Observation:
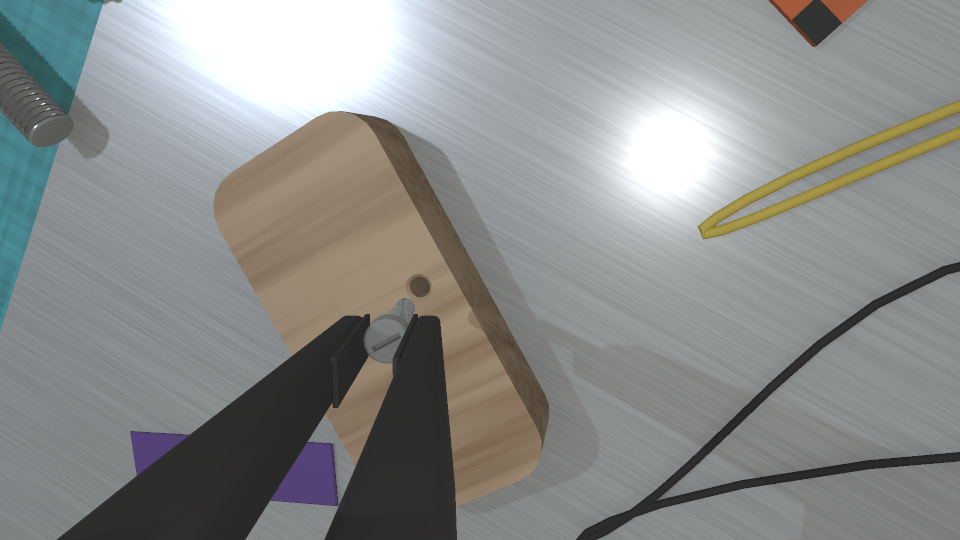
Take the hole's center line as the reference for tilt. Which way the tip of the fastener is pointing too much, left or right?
It points too much to the left.
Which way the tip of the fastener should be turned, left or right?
It should be turned to the right.
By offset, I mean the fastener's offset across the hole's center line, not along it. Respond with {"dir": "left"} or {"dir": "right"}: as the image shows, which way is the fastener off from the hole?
{"dir": "right"}
